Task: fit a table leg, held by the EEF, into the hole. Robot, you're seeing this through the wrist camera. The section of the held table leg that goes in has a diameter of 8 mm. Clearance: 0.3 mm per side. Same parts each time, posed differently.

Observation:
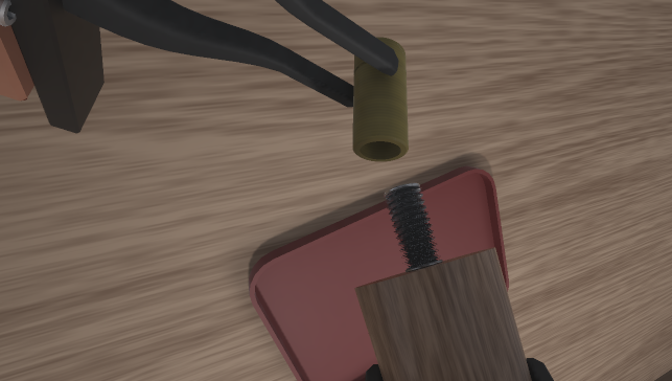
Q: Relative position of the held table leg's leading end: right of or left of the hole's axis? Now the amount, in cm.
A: Right, 0.42 cm
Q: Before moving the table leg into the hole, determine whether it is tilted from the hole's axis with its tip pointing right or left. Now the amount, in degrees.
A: Left, 15°
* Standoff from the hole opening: 0.81 cm

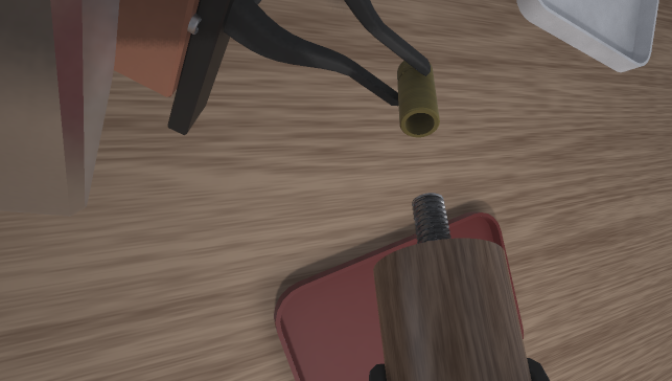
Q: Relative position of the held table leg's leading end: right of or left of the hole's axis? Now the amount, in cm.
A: Right, 0.02 cm
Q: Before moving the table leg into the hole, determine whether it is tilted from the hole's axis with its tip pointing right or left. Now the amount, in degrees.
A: Left, 3°
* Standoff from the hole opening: 2.80 cm

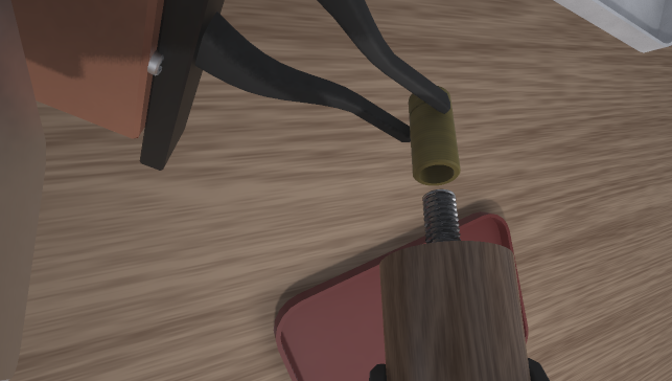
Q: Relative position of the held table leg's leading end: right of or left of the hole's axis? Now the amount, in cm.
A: 0.00 cm
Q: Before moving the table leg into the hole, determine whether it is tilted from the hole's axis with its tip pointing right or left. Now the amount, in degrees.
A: 0°
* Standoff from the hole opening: 0.61 cm

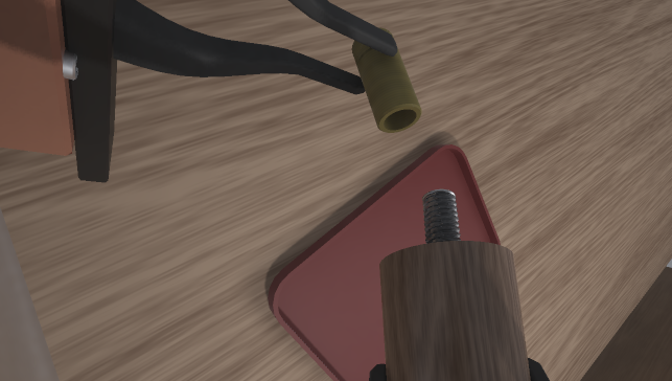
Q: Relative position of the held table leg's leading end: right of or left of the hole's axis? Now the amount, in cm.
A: Right, 0.24 cm
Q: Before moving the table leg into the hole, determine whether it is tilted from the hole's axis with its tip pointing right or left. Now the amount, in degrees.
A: Right, 13°
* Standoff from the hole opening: 2.12 cm

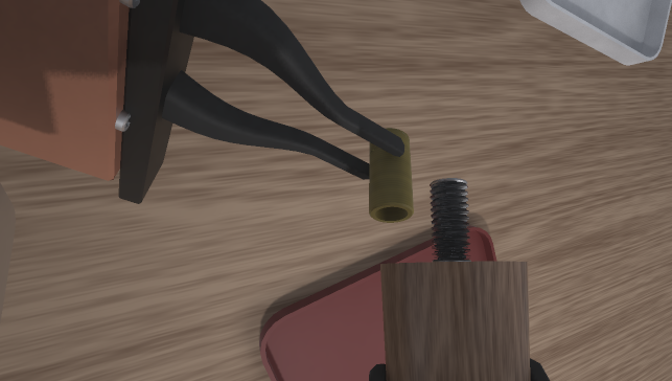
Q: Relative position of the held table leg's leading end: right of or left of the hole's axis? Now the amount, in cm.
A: Right, 1.35 cm
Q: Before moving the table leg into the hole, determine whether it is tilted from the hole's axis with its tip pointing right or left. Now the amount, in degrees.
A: Right, 2°
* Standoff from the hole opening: 0.23 cm

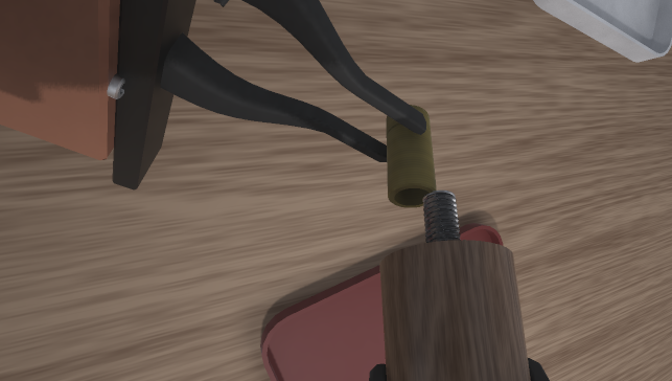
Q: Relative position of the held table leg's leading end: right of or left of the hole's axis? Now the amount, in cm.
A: Right, 0.63 cm
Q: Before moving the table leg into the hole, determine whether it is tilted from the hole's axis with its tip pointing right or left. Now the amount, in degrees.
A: 0°
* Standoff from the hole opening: 0.02 cm

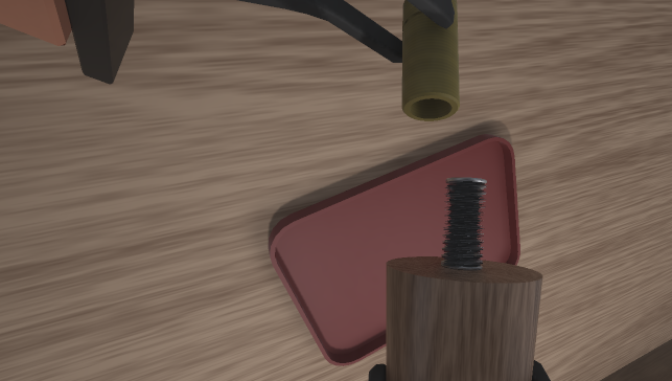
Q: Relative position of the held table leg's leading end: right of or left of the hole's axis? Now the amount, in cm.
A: Right, 0.66 cm
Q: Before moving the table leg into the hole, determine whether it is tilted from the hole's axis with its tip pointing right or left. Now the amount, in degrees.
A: Right, 4°
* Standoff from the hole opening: 1.52 cm

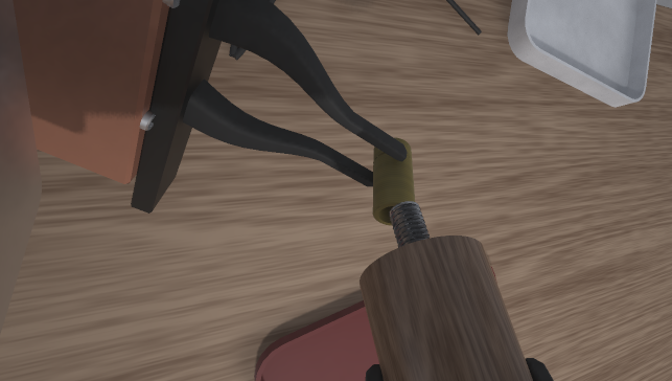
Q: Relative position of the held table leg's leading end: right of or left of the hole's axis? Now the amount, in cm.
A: Right, 0.26 cm
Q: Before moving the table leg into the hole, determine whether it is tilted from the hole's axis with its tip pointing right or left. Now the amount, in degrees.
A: Left, 12°
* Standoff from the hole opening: 0.31 cm
